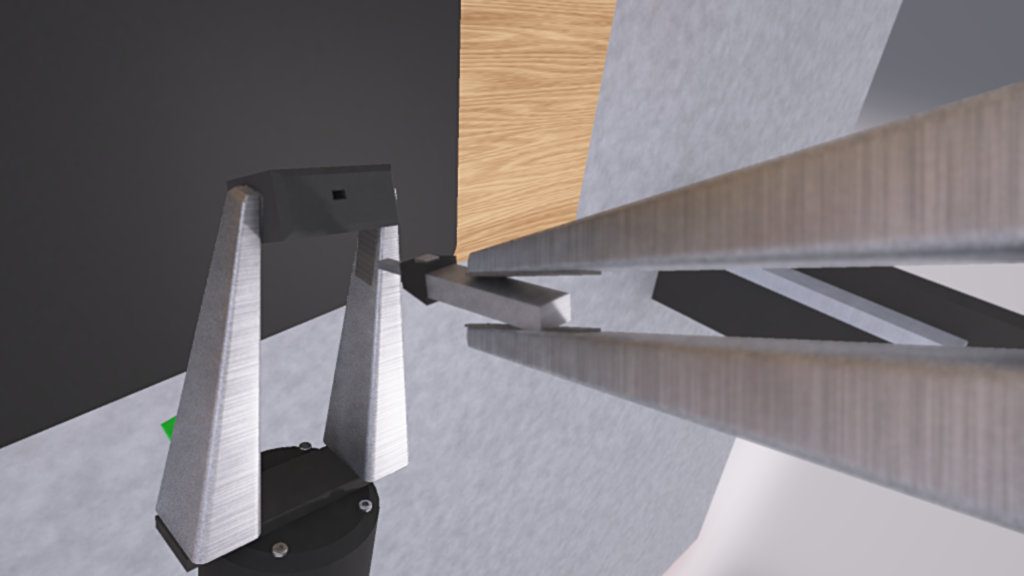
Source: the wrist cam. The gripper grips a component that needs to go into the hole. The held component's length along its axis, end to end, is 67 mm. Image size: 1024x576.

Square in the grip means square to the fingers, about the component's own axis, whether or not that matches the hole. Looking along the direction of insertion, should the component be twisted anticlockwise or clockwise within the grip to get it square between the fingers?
clockwise
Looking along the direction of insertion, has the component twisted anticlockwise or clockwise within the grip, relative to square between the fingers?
anticlockwise
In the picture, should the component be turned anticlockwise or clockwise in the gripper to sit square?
clockwise
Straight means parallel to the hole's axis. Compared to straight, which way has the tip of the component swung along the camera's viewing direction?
Away from the camera
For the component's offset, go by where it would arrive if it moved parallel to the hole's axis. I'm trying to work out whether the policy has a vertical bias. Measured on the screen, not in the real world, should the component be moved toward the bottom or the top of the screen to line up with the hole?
Top
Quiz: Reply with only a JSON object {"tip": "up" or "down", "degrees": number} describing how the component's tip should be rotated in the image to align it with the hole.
{"tip": "down", "degrees": 11}
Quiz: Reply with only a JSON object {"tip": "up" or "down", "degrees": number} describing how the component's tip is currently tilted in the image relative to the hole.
{"tip": "up", "degrees": 11}
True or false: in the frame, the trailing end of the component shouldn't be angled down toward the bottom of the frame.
True
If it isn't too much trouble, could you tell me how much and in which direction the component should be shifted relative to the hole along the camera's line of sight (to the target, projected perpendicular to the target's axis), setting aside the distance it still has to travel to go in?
11.1 mm toward the camera
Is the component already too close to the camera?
No
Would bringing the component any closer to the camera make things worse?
No
